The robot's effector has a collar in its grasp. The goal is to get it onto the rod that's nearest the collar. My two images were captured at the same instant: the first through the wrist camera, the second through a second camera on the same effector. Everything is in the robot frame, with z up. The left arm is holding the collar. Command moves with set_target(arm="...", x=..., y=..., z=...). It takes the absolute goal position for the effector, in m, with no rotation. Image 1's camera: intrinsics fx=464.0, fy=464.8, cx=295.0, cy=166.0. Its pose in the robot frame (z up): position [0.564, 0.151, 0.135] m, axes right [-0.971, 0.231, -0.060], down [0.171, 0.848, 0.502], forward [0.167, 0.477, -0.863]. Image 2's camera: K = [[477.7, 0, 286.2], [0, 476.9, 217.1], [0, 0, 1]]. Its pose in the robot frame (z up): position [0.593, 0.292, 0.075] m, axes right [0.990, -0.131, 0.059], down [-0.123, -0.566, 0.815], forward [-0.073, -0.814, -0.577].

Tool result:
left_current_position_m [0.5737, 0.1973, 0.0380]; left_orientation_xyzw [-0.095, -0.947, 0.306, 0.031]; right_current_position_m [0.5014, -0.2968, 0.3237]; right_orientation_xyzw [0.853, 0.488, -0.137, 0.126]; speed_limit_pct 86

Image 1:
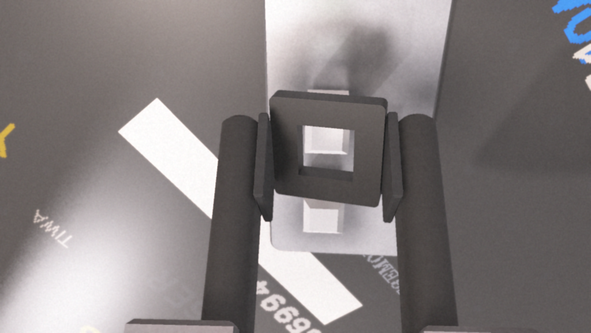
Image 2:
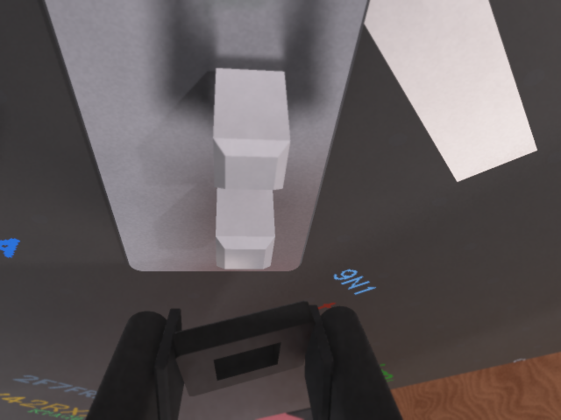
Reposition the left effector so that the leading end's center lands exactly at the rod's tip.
set_target(arm="left", x=0.5754, y=0.2029, z=0.0224)
